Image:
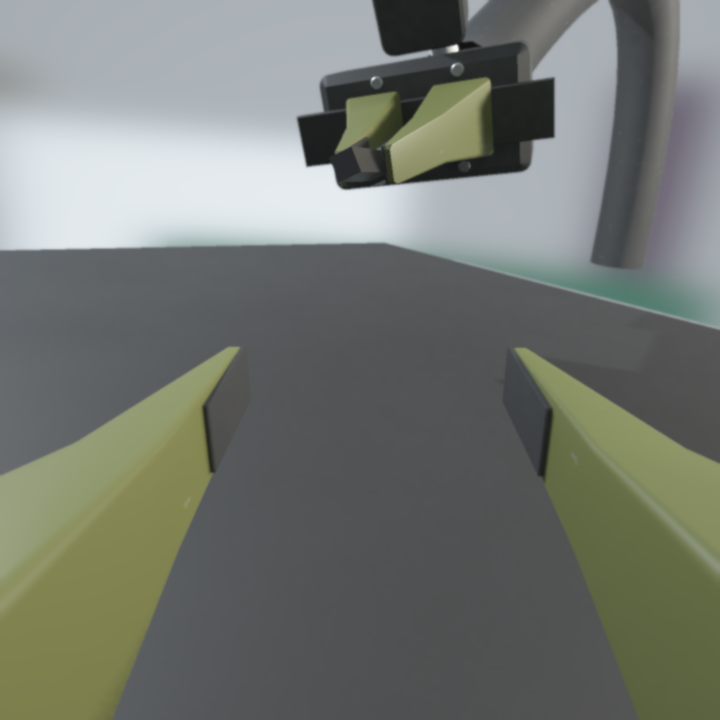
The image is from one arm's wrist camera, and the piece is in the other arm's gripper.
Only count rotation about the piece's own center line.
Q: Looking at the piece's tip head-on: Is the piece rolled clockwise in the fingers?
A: No
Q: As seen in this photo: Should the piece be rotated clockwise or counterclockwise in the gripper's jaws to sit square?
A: Clockwise
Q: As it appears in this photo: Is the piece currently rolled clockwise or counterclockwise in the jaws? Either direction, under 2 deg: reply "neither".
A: Counterclockwise
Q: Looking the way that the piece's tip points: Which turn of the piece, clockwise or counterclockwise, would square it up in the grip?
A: Counterclockwise
